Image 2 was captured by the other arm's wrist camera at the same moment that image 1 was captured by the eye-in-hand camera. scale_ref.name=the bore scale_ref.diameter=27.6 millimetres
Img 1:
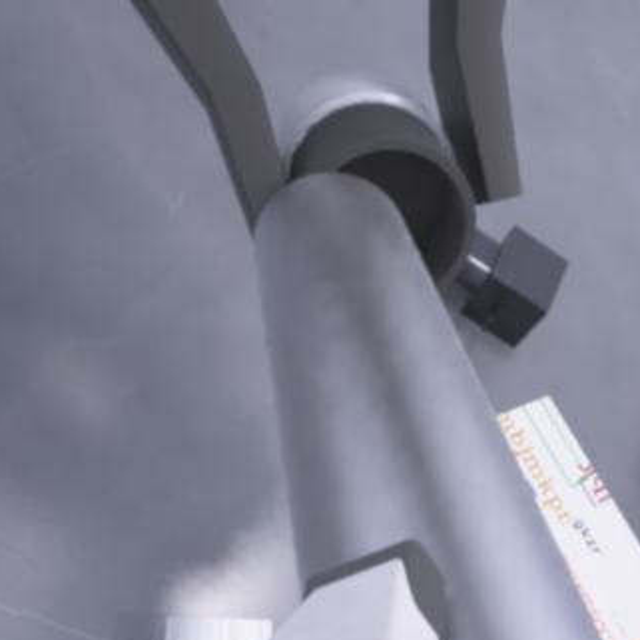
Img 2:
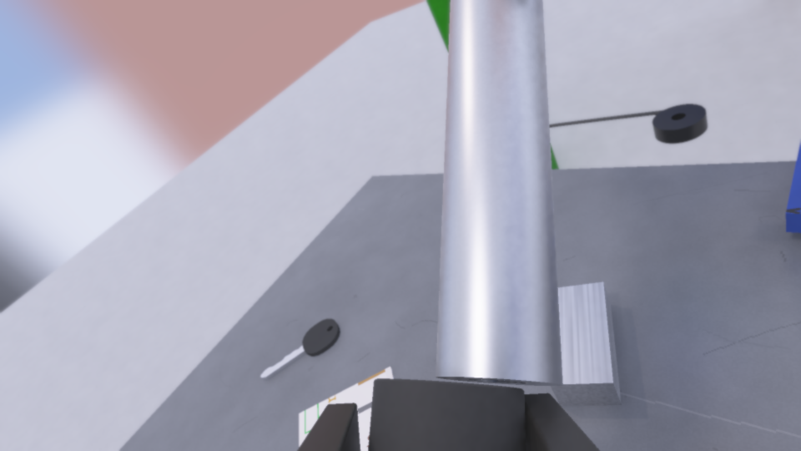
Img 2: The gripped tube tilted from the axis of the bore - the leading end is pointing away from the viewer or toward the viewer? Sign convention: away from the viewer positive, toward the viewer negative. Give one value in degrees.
0.0

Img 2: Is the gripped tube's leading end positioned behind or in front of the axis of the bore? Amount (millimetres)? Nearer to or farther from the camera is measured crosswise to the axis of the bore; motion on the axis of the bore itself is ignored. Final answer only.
behind, 1.7 mm

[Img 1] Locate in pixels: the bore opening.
(389, 229)

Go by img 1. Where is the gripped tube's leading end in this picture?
(331, 248)

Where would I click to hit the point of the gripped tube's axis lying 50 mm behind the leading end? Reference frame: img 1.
(377, 401)

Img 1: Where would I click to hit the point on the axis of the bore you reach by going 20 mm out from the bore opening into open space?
(410, 278)

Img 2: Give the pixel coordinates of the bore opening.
(447, 384)

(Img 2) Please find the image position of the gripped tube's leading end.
(497, 381)

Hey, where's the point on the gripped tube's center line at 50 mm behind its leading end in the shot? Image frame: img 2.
(496, 171)

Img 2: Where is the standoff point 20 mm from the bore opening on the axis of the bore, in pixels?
(450, 291)

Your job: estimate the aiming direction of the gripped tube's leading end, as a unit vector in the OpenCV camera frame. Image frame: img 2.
[-0.07, 0.94, -0.35]

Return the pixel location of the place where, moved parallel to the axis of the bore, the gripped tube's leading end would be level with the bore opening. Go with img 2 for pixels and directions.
(497, 387)

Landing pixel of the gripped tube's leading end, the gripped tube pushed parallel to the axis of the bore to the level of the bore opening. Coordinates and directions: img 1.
(330, 246)
